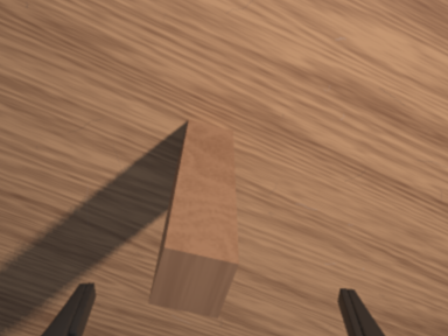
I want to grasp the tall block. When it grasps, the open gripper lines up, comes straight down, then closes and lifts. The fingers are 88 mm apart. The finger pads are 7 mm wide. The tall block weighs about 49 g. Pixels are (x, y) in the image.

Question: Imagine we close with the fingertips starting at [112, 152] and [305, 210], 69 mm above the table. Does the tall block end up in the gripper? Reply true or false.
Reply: false
